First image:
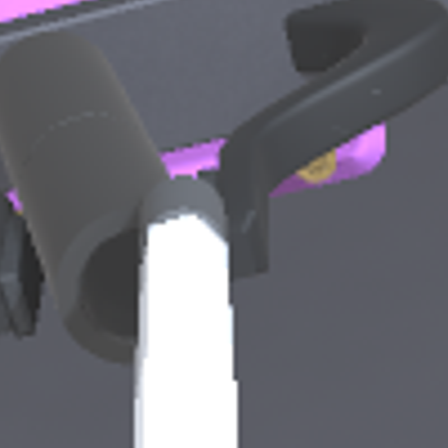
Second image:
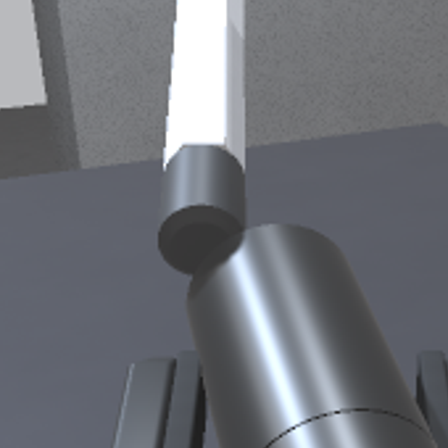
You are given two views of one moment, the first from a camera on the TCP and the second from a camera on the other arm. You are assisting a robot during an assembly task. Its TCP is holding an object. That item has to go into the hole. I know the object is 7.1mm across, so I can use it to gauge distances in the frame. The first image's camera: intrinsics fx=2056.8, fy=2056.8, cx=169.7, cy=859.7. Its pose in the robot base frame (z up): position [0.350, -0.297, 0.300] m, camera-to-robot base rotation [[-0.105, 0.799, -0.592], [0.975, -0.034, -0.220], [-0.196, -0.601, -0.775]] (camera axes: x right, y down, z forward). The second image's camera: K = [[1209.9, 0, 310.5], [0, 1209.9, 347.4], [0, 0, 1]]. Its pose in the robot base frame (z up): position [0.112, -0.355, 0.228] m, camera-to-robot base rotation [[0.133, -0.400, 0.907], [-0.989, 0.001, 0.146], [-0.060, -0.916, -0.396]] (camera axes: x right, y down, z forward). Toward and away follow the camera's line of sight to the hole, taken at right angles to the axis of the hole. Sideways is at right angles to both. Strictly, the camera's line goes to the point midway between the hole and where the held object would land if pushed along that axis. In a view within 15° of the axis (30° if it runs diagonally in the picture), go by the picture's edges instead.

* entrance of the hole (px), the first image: (136, 287)
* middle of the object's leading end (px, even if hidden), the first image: (182, 213)
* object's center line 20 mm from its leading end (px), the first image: (183, 295)
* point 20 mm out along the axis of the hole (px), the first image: (179, 383)
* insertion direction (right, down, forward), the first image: [-0.18, -0.60, 0.78]
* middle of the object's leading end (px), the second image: (201, 248)
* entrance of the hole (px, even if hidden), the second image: (271, 299)
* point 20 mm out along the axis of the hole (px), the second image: (232, 189)
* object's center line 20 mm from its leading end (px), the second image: (206, 123)
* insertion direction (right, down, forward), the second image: [0.22, 0.56, -0.80]
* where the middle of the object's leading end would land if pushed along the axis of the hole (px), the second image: (202, 252)
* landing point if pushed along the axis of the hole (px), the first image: (181, 211)
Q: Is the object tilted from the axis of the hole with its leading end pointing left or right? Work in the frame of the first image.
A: right
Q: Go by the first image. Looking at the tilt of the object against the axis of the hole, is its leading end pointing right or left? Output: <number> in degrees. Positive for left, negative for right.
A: -9
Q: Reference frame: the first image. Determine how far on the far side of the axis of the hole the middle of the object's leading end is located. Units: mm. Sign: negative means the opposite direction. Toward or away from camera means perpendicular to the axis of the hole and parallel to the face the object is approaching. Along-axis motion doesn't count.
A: -4.2
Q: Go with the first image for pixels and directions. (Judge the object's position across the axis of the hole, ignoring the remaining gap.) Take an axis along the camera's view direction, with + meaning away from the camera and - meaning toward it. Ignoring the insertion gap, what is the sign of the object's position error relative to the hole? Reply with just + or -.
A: -
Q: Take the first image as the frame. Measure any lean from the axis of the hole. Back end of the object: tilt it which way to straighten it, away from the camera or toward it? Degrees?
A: Away from the camera, 7°
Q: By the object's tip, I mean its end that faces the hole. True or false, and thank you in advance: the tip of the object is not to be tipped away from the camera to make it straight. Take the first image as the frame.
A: True
